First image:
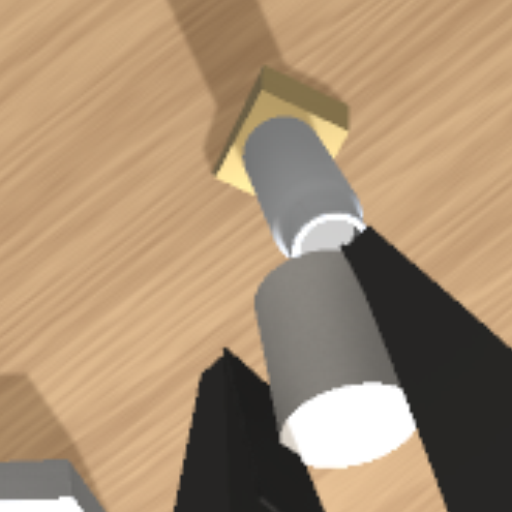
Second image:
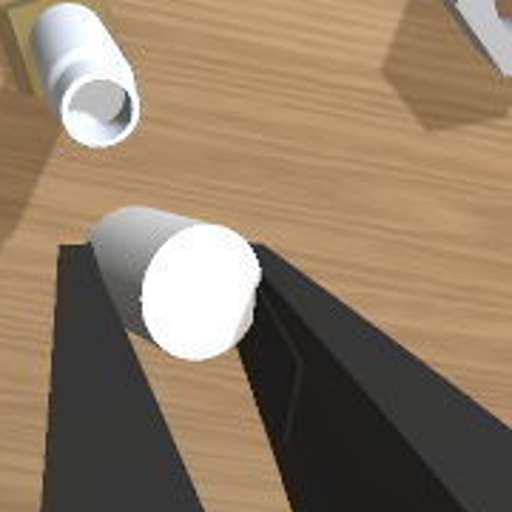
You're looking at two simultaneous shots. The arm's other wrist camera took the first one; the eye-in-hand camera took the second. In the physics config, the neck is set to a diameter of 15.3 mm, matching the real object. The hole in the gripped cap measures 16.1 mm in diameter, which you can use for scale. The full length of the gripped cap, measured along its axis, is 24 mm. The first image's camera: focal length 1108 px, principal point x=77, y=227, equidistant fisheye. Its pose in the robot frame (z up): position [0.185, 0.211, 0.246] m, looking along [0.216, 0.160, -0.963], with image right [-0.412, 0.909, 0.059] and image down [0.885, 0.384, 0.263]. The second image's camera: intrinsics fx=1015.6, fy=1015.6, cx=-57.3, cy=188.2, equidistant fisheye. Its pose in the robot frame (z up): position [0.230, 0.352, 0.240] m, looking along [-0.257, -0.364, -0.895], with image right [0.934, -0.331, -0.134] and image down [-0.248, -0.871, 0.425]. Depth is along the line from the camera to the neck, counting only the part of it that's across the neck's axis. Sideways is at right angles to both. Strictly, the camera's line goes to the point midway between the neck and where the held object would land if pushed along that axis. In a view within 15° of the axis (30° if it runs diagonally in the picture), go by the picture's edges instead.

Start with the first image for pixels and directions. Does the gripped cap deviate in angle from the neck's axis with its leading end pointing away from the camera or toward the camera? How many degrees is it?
20° toward

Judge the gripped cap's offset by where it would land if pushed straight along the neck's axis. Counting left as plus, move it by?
-5.2 mm

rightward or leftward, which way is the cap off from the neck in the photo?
leftward

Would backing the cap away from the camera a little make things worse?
No

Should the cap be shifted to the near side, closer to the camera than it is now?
No
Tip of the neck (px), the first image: x=332, y=250
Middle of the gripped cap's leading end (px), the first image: x=317, y=293
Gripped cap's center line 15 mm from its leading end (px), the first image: x=337, y=373
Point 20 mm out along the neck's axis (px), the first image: x=357, y=299
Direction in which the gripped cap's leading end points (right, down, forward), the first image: [-0.04, -0.70, 0.71]
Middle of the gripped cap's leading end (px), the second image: x=132, y=264
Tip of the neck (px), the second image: x=100, y=110
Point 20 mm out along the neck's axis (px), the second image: x=117, y=147
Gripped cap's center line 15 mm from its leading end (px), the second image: x=174, y=281
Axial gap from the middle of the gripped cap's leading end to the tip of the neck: 36.3 mm
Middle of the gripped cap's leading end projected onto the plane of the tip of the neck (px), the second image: x=101, y=180
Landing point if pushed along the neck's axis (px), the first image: x=277, y=203

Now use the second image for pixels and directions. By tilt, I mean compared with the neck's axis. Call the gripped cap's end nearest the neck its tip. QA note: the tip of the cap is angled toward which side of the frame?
Left
